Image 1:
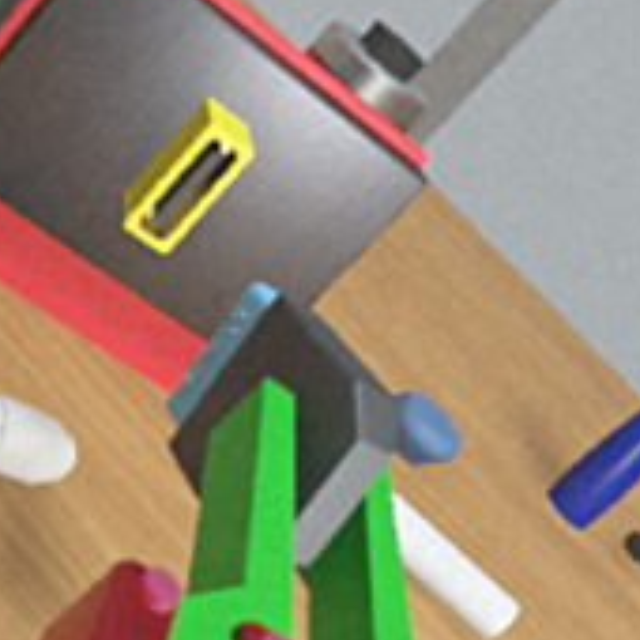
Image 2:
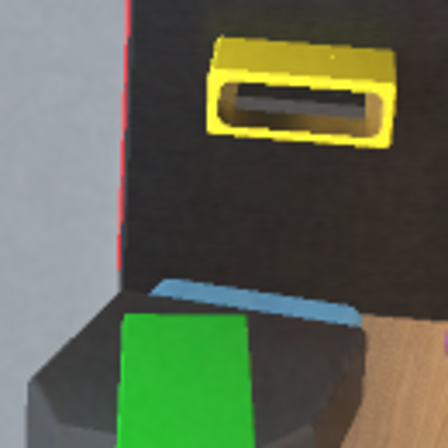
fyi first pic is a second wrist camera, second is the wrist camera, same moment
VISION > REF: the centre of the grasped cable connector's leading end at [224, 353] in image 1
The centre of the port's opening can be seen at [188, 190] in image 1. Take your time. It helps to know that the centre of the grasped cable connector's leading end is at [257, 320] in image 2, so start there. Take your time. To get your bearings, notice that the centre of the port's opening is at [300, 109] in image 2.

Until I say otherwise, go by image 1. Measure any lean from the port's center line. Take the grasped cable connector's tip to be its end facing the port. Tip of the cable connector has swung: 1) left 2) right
1
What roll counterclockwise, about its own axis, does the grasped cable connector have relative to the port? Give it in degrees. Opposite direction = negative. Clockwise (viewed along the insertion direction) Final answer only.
2
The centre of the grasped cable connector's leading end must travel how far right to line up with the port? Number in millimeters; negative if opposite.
-2
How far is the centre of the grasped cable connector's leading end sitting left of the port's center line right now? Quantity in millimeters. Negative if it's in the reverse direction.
-2
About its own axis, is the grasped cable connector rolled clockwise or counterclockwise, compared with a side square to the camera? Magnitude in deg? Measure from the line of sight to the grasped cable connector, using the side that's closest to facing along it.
counterclockwise, 22 deg
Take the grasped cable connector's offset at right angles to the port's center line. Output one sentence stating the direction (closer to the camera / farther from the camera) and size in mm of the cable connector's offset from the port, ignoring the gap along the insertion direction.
The cable connector is 2 mm closer to the camera.
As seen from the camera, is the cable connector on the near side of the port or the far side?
near
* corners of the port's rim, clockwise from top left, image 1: [214, 132], [244, 155], [163, 245], [133, 224]
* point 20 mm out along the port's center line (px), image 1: [193, 233]
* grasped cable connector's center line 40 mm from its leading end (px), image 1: [320, 487]
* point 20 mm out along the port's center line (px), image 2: [295, 161]
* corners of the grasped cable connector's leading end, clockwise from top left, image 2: [158, 275], [364, 307], [359, 365], [155, 332]
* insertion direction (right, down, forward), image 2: [0.10, -0.37, 0.93]
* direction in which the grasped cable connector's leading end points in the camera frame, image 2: [0.29, -0.19, 0.94]
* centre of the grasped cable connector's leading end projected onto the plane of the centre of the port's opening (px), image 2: [281, 107]
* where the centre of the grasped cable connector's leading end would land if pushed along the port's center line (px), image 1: [197, 180]
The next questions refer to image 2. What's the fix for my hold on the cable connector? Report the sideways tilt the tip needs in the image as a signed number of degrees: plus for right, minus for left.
-12°
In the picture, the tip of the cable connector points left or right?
right
